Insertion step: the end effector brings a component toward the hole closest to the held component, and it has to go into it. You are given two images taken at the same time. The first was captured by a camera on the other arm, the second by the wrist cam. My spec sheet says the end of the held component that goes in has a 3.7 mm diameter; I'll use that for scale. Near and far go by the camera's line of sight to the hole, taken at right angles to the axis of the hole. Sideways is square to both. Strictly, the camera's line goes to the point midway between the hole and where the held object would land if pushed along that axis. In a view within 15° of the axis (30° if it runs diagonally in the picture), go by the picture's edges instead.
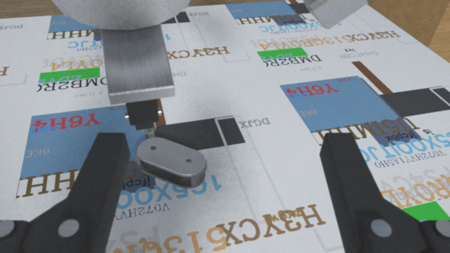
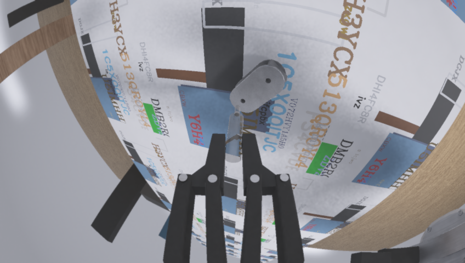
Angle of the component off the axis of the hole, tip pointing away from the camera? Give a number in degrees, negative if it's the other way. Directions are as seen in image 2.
-3
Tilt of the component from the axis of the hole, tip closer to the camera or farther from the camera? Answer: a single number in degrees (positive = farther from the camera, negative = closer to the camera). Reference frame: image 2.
-3
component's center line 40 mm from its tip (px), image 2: (233, 149)
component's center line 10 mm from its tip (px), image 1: (149, 130)
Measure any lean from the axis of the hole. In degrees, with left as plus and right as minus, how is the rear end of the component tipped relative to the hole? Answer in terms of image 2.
-16°
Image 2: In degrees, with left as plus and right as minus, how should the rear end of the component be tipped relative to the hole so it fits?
+16°
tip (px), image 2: (237, 105)
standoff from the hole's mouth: 8.2 mm
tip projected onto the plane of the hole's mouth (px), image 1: (153, 146)
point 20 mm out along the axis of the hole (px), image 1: (150, 126)
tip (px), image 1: (152, 137)
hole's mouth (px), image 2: (242, 101)
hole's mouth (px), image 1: (153, 147)
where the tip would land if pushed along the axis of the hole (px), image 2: (240, 100)
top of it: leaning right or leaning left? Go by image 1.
left
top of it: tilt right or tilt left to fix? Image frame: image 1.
right
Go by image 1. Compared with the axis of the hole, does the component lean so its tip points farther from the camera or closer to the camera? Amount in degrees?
farther, 14 degrees
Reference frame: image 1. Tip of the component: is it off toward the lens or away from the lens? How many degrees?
Away from the lens, 14°
